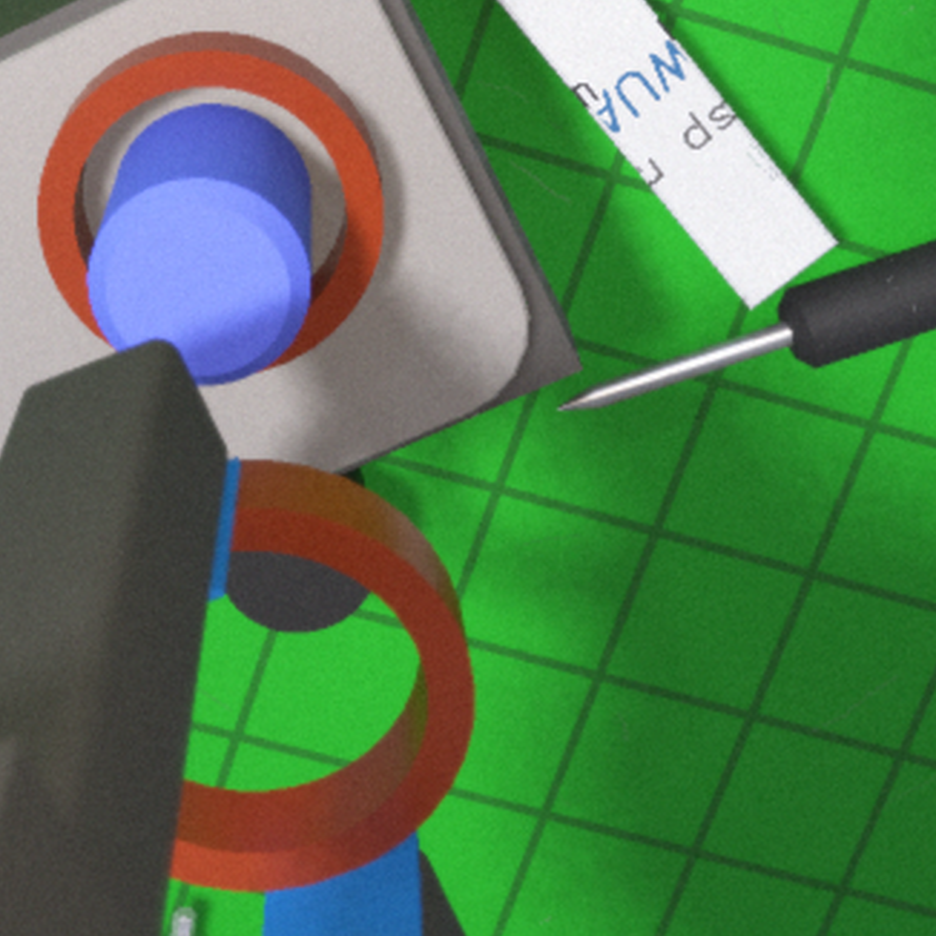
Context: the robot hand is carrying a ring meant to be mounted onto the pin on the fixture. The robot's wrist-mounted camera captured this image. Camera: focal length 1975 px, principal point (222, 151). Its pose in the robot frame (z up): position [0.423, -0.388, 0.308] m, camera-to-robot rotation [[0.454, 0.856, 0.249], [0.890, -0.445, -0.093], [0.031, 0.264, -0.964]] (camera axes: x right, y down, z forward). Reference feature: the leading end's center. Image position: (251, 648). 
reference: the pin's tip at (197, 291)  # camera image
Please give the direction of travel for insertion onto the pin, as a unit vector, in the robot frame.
[0.00, 0.09, -1.00]

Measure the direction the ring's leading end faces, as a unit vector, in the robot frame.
[-0.03, 0.07, -1.00]

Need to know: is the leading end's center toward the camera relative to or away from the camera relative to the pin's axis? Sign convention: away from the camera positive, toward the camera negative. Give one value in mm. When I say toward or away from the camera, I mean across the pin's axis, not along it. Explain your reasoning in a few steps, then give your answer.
Leading end at (251, 648), pin at (197, 291)
Gap along the axis ≈ 27.2 mm
Pushed straight on, it lands at (260, 503)
Its miss has a component of 203.4 px away from the camera
Scale that way ≈ 9.16 px/mm
Offset = 203.4 / 9.16 = 22.2 mm
Final answer: +22.2

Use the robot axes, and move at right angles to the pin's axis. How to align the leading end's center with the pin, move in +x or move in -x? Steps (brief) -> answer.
Move right ≈ -8.5 mm, along [0.54, 0.84, 0.08]
Move away from the camera ≈ -22.2 mm, along [0.84, -0.54, -0.05]
x: -8.5 × 0.54 + -22.2 × 0.84 = -23.2 mm
Final answer: -x

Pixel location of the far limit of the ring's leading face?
(230, 826)

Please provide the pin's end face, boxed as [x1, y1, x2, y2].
[106, 204, 289, 376]

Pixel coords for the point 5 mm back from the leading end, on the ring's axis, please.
(251, 681)

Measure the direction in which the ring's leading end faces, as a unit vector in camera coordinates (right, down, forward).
[0.01, -0.32, 0.95]

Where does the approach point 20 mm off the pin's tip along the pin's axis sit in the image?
(183, 375)

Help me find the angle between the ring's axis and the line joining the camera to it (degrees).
33
